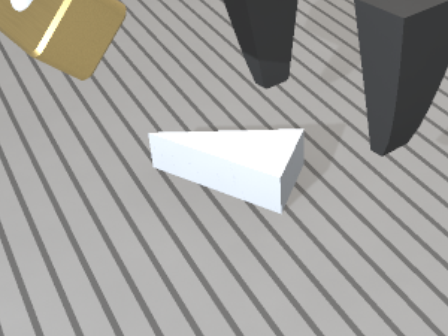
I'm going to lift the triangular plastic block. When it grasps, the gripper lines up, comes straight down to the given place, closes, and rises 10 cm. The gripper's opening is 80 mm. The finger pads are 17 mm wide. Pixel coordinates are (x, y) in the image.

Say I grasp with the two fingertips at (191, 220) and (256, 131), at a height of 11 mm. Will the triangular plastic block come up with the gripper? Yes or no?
Yes
